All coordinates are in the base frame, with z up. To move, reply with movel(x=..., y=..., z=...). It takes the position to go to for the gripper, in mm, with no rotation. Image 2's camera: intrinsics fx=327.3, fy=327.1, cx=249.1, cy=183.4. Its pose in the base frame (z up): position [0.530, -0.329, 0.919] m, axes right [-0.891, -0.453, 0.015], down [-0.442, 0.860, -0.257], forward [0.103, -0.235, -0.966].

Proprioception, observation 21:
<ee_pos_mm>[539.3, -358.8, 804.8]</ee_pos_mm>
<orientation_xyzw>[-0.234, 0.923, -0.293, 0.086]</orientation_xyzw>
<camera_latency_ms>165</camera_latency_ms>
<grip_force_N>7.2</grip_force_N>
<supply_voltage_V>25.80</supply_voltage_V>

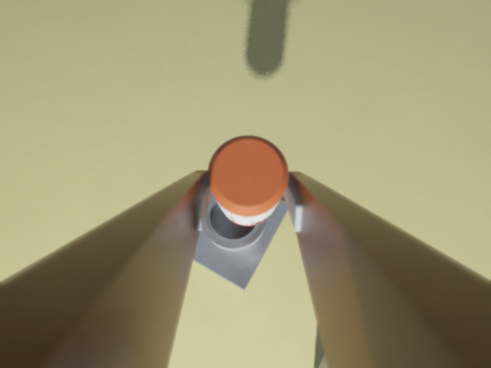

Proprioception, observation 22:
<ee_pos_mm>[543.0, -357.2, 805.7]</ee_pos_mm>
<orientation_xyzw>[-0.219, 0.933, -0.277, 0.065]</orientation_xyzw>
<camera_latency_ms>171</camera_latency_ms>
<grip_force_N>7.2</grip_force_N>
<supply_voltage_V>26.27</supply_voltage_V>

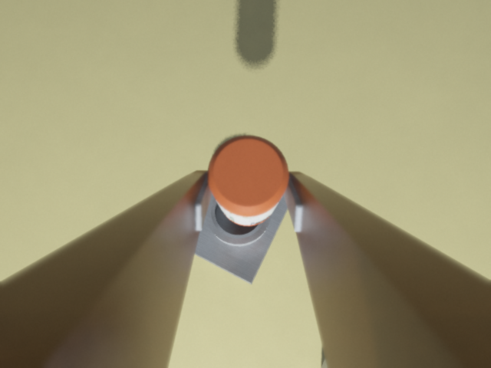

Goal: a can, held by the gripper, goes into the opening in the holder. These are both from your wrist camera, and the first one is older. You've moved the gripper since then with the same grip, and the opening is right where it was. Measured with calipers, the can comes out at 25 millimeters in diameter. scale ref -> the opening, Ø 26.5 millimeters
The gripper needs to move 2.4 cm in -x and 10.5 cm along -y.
movel(x=519.0, y=-462.2, z=805.7)

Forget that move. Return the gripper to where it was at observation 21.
movel(x=539.3, y=-358.8, z=804.8)

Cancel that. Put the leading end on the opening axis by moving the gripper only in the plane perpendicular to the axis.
movel(x=547.9, y=-356.1, z=805.7)
